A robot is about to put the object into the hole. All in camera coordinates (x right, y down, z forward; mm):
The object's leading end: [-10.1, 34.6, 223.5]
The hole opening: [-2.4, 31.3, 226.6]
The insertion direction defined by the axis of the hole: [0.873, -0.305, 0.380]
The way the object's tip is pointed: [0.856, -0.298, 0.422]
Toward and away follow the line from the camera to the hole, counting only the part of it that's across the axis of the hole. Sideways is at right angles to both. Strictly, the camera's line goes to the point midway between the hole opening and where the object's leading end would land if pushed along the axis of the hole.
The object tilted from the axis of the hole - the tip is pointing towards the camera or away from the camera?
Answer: away
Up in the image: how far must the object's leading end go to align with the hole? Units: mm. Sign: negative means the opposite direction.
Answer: 0
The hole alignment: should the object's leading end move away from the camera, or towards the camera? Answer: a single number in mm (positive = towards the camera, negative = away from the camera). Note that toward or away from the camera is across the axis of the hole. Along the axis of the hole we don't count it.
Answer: 0
